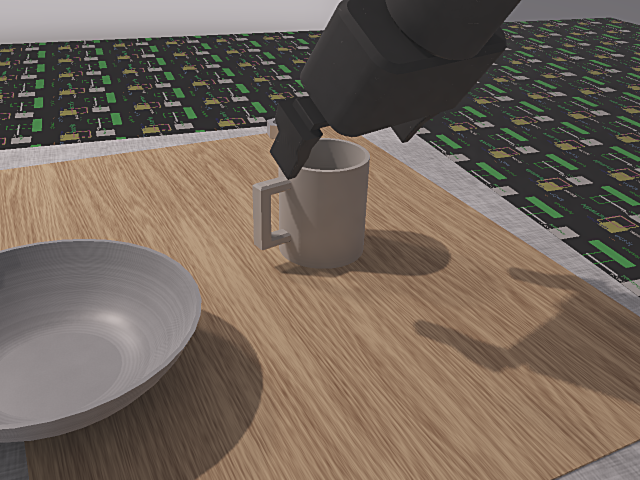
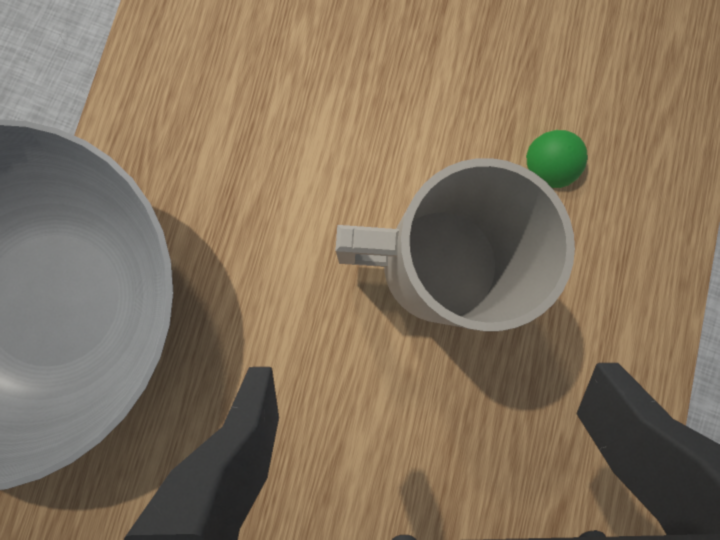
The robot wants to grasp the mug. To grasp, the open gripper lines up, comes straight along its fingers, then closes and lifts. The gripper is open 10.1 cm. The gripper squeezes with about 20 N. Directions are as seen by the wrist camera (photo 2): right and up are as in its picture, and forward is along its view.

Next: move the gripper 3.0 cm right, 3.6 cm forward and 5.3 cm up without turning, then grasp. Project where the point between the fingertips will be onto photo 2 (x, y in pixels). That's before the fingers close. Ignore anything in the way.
[487, 239]

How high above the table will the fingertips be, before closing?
8.5 cm

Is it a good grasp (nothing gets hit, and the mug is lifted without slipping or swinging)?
Yes.
